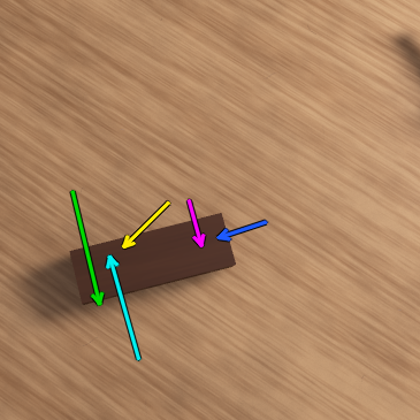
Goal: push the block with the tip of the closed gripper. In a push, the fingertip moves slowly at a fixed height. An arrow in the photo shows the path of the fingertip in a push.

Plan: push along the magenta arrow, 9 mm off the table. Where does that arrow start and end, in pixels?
From (189, 200) to (201, 245)

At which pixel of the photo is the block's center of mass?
(152, 259)

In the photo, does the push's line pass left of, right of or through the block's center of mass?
Right of it

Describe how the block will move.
It slides, and turns clockwise by about 25° (seen from above).
